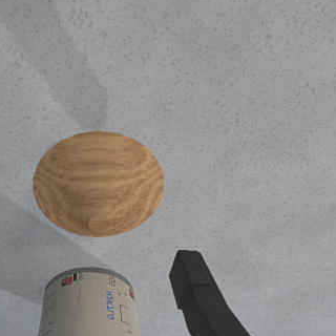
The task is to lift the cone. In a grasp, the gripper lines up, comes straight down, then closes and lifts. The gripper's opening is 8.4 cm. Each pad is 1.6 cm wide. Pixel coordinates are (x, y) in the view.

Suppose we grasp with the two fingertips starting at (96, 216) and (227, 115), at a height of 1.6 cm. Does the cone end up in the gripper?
No.
